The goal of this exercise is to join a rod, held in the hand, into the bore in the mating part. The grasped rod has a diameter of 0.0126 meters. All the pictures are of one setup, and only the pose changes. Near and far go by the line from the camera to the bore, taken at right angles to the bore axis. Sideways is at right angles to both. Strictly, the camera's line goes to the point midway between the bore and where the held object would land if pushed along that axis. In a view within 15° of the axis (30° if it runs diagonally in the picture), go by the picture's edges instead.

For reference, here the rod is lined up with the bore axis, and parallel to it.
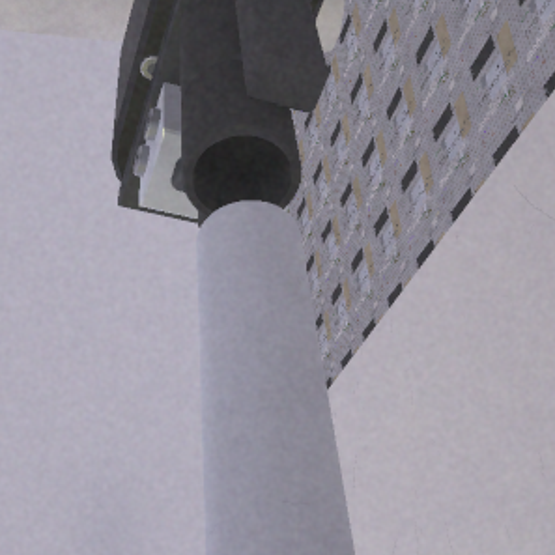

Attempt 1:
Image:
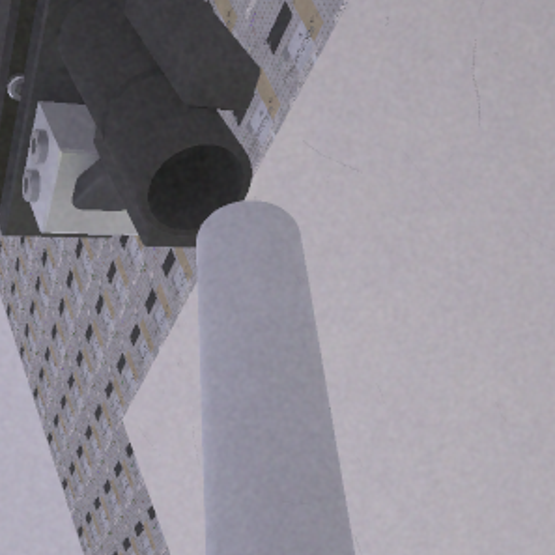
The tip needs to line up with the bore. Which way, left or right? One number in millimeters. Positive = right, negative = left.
-2.0

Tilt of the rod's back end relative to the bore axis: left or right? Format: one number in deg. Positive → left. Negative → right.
16
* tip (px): (248, 243)
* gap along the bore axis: 12.4 mm

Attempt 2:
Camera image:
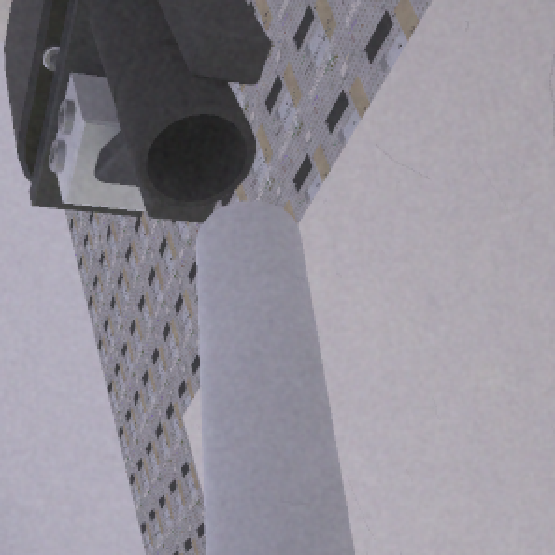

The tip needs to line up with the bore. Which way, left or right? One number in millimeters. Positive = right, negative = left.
-1.9

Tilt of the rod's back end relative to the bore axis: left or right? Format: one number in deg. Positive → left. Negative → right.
11
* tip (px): (248, 243)
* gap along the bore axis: 13.2 mm

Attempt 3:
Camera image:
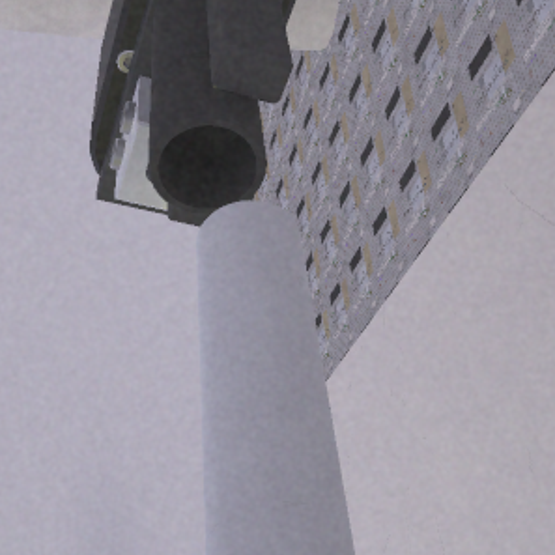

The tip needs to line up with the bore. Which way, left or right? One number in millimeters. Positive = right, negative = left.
-4.4

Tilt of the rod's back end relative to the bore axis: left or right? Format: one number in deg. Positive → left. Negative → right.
0
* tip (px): (248, 243)
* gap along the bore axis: 15.6 mm

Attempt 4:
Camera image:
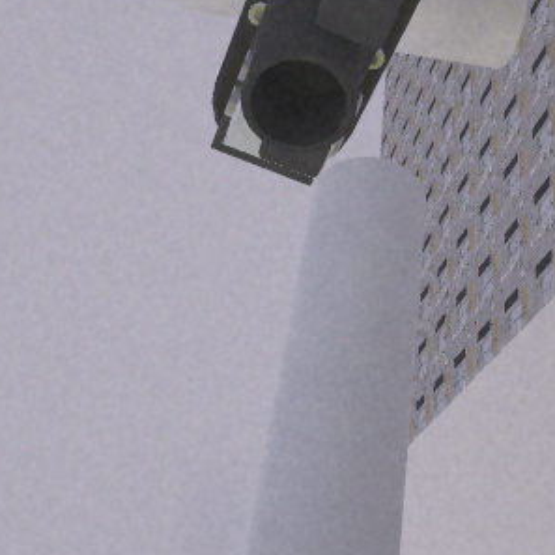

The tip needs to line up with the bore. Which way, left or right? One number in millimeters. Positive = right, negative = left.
-10.6
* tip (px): (368, 199)
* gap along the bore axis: 23.7 mm

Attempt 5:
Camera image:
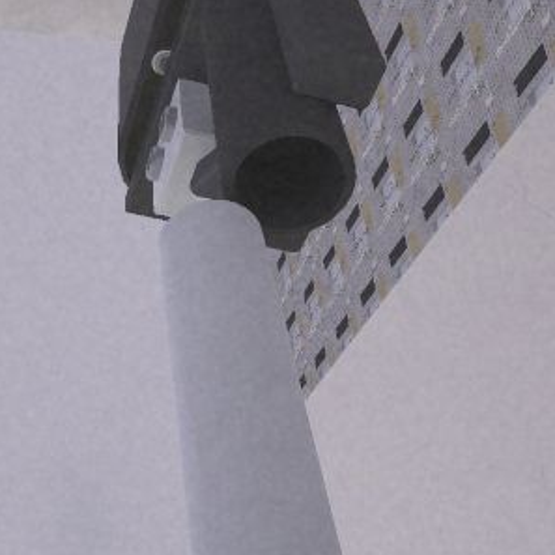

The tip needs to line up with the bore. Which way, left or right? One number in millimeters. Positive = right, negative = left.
10.3

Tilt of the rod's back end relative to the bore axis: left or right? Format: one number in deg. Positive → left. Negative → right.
-2
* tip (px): (210, 242)
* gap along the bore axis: 1.7 mm

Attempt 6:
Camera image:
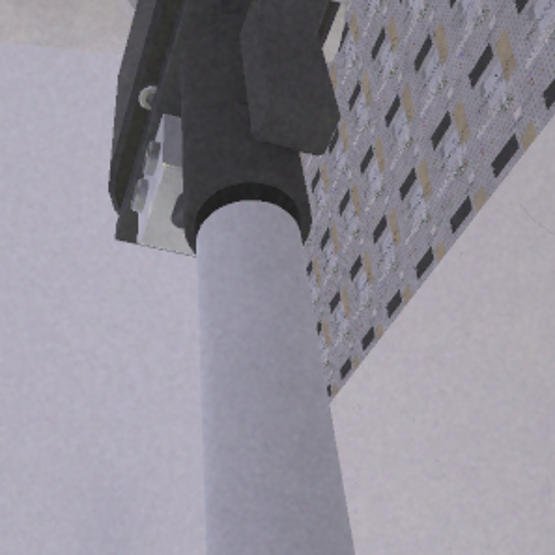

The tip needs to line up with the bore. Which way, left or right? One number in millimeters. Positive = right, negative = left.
0.1

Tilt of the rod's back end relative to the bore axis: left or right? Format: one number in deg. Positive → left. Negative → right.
0
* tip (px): (248, 243)
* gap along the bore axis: 3.3 mm

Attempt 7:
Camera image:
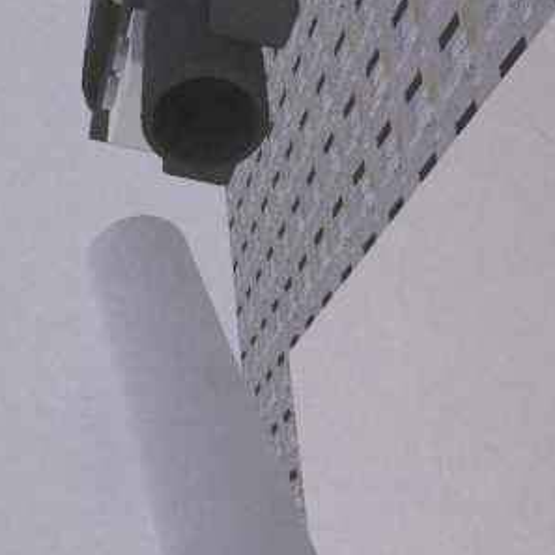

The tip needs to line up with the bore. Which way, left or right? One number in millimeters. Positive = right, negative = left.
8.2

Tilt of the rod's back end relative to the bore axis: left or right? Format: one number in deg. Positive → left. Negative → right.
-13
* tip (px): (137, 259)
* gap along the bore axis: 12.8 mm
